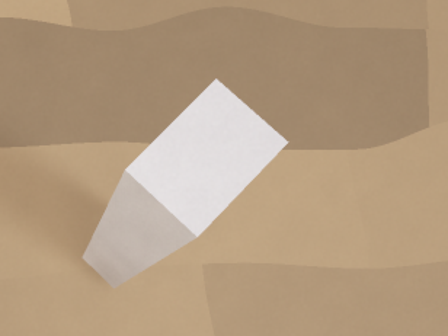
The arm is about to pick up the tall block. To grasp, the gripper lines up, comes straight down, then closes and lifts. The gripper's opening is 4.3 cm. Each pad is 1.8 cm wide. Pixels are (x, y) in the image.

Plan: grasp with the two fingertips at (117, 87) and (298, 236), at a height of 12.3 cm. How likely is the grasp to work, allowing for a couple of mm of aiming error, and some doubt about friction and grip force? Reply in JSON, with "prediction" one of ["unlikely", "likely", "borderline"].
{"prediction": "borderline"}
